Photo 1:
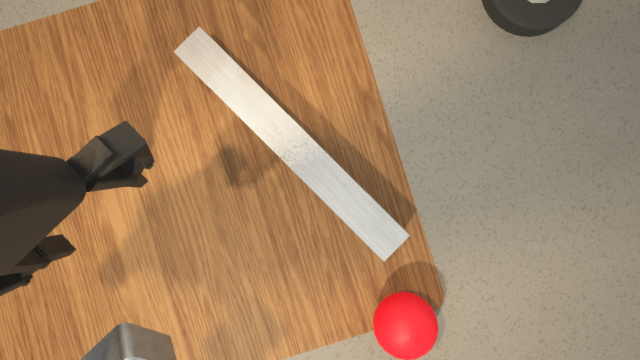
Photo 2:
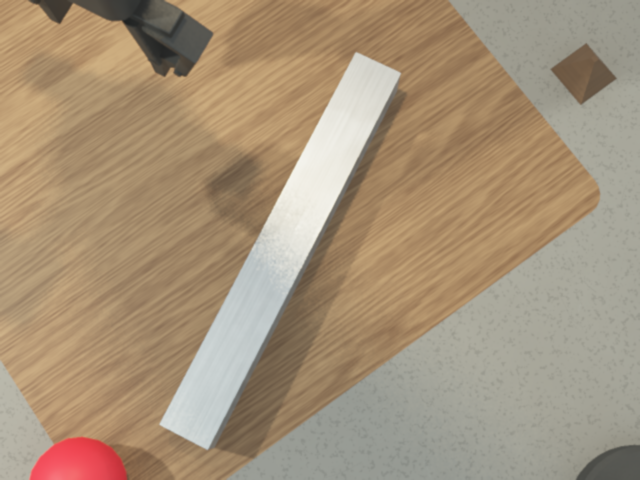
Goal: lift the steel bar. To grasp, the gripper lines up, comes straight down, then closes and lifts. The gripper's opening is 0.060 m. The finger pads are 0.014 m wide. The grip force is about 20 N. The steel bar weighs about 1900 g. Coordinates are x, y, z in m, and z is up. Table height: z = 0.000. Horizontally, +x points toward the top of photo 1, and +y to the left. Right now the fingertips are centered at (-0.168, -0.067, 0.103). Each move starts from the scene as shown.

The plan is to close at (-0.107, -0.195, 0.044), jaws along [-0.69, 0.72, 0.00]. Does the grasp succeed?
No

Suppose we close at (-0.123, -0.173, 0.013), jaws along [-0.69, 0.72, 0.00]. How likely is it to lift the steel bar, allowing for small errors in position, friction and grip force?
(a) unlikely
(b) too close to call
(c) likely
a
